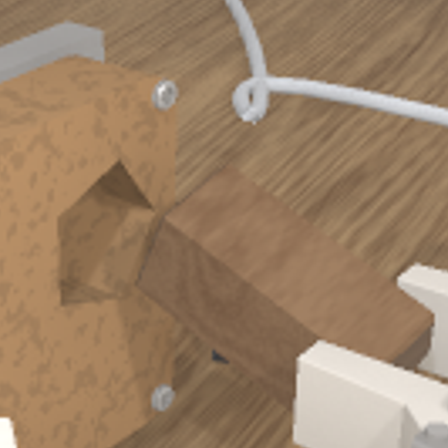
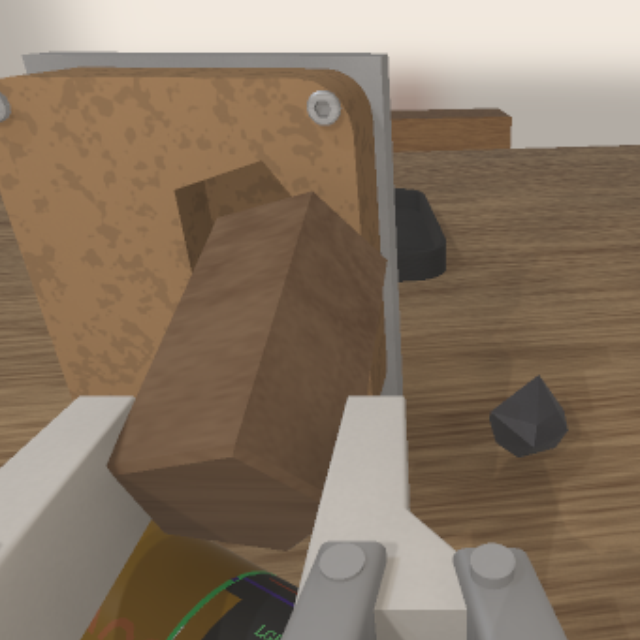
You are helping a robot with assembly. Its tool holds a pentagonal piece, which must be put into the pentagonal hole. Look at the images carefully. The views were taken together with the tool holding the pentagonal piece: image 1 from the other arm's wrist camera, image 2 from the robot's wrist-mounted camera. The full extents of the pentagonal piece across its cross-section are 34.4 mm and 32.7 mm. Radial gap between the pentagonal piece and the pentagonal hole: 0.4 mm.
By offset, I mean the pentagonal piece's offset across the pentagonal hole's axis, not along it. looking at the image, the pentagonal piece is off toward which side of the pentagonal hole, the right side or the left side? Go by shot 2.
the right side
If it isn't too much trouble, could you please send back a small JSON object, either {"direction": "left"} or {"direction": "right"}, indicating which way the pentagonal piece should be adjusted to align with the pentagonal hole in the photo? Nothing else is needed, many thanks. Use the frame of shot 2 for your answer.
{"direction": "left"}
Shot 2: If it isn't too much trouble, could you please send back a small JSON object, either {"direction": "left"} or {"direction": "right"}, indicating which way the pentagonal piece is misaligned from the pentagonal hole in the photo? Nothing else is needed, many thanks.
{"direction": "right"}
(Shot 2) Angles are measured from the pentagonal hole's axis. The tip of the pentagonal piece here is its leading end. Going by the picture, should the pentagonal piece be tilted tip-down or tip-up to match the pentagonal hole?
tip-down
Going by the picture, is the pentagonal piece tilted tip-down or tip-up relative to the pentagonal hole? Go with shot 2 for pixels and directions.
tip-up
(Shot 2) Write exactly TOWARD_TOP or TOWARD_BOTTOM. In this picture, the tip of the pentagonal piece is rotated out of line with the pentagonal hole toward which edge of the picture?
TOWARD_TOP
